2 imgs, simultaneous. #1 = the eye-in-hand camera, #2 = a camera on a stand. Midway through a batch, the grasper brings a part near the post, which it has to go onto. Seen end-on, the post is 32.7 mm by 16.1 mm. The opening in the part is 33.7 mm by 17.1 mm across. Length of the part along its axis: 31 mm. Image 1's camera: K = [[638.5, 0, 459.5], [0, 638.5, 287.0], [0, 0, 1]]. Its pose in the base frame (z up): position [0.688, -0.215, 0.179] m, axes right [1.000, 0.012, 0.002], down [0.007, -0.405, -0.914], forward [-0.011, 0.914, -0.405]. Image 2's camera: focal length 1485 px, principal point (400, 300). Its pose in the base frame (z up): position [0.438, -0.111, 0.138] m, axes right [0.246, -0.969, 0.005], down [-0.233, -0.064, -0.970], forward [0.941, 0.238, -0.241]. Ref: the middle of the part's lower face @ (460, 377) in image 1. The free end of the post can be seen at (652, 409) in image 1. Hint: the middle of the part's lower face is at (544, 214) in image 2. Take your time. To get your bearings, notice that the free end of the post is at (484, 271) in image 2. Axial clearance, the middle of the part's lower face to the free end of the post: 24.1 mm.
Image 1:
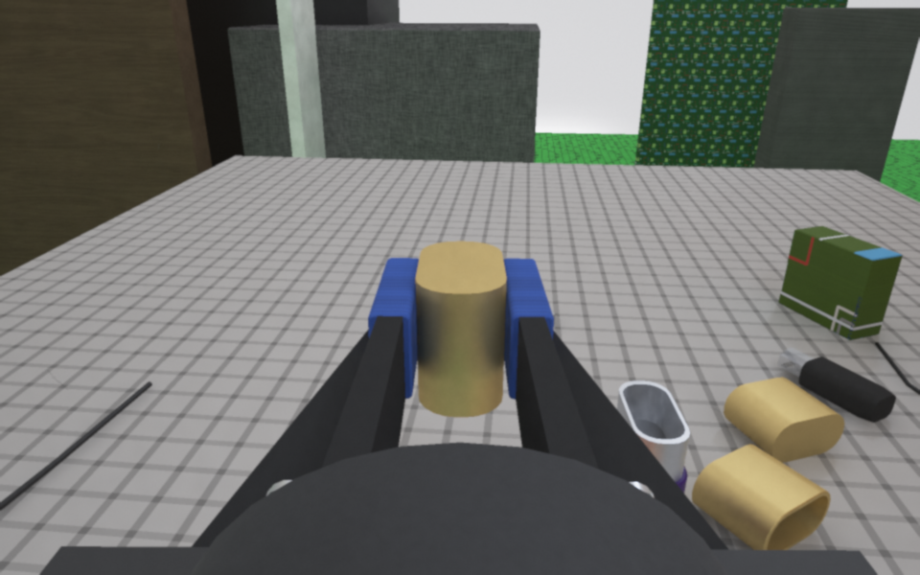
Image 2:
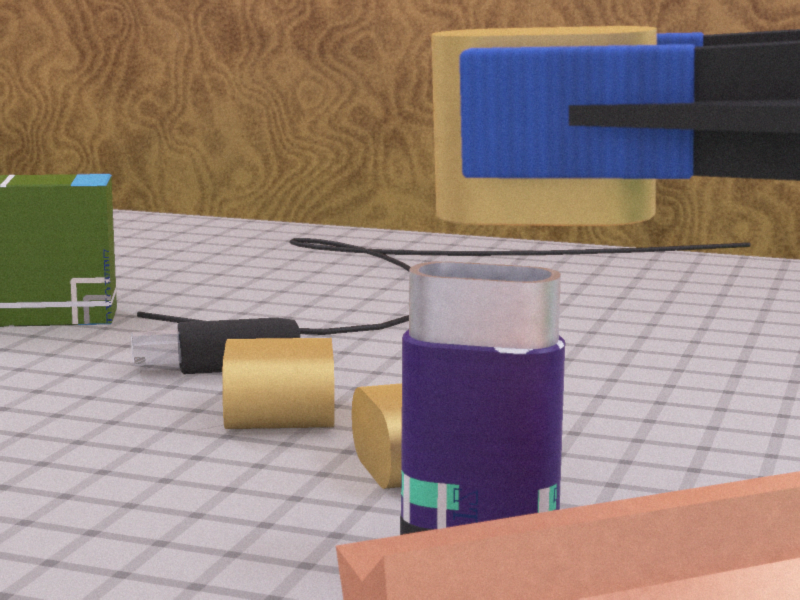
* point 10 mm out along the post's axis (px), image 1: (656, 381)
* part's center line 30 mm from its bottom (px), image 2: (542, 37)
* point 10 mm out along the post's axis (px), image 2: (485, 226)
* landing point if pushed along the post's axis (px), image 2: (540, 350)
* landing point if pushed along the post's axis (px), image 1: (460, 453)
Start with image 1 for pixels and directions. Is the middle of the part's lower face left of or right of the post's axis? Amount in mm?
left, 53 mm
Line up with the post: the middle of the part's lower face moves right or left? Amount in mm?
right, 53 mm
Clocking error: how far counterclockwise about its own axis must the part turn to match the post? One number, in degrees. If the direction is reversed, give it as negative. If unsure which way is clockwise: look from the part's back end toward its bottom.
-1
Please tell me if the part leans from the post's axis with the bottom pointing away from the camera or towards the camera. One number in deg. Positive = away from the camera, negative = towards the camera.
-2
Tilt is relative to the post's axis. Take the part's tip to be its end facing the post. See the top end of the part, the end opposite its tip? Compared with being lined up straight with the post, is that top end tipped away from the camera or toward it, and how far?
Away from the camera, 2 degrees.
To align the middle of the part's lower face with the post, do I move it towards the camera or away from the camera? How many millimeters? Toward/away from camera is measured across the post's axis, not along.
away, 31 mm
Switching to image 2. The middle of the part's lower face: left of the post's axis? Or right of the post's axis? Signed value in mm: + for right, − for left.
11
